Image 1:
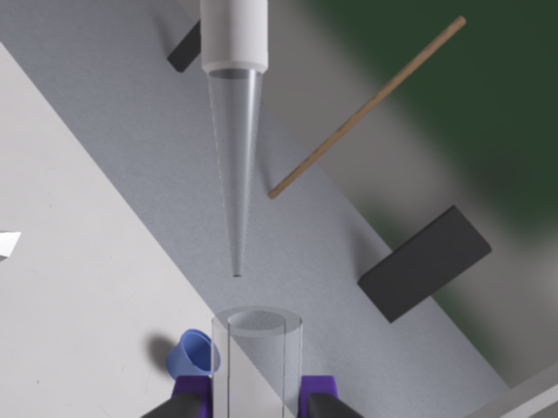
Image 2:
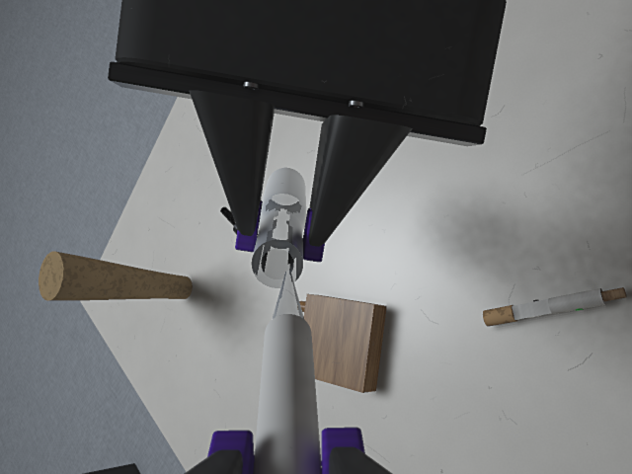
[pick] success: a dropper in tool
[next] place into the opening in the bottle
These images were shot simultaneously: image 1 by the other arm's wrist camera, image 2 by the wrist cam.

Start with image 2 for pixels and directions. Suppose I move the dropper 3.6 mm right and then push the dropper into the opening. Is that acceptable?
No. That move goes the wrong way. Tilt the dropper's tail end 3° closer to the camera, pivoting on its leading end. Shift the dropper 3.6 mm left. Then guide it straight in.
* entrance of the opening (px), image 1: [256, 320]
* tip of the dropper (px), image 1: [237, 275]
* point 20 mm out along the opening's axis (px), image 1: [258, 211]
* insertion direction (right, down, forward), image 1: [-0.02, 0.99, 0.12]
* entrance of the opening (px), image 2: [277, 264]
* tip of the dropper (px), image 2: [288, 273]
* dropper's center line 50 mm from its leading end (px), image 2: [287, 366]
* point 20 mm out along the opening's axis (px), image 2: [274, 288]
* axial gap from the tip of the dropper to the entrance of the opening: 8.4 mm
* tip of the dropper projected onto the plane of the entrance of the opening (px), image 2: [288, 263]
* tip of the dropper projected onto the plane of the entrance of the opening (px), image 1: [237, 321]
